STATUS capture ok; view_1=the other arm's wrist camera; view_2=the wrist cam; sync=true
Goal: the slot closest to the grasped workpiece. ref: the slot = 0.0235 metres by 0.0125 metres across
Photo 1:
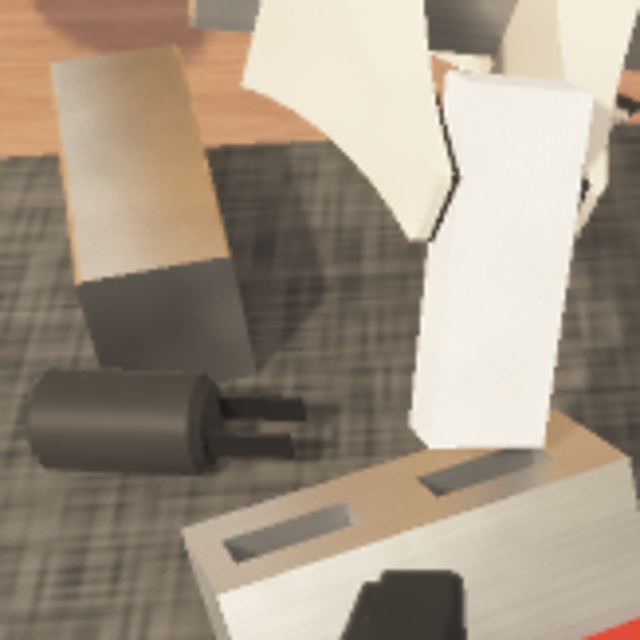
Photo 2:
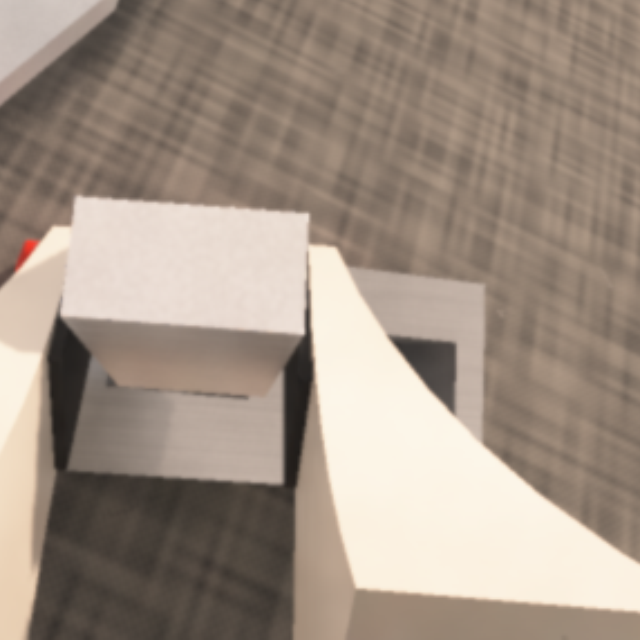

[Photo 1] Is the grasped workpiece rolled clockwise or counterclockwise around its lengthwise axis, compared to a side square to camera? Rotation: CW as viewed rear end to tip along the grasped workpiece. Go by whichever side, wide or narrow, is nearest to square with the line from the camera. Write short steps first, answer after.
Across its tip, its midline runs from (419, 436) to (531, 435)
Square to the camera, that would run from (416, 428) to (536, 443)
So it's rolled about 23° counterclockwise
Answer: counterclockwise
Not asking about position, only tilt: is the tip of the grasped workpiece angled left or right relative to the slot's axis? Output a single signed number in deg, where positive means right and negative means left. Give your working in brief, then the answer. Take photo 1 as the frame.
Tip at (476, 436)
50 mm back along its center line: (510, 165)
If it were straight, that would be at (415, 167)
The difference has a component of 93.4 px right
At about 5.84 px/mm, that's 93.4 / 5.84 = 16.0 mm
Its rear end leans asin(16.0 / 50) = 19° that way, so its tip points left
Answer: -19
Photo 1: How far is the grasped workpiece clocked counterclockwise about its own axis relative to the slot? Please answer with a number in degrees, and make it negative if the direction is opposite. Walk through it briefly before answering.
Across its tip, its midline runs from (419, 436) to (531, 435)
Matched to the slot, that would run from (419, 436) to (531, 435)
So it's rolled about 0°
Answer: 0
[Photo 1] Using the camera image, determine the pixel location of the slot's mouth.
(484, 468)
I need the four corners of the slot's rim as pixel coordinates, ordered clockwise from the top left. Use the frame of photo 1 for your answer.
(415, 477), (529, 440), (554, 458), (436, 497)
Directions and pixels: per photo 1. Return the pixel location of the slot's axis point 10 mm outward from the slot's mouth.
(473, 418)
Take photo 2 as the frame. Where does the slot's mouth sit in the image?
(182, 352)
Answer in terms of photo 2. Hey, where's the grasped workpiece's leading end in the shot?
(194, 353)
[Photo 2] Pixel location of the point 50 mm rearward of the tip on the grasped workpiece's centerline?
(189, 292)
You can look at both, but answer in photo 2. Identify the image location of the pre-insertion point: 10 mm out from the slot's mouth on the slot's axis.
(200, 353)
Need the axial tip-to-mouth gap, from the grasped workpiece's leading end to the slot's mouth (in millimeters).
6.5 mm
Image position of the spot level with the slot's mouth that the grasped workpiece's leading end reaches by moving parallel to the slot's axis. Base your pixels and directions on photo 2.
(183, 353)
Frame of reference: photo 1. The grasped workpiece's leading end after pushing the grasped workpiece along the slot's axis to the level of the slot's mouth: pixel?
(483, 468)
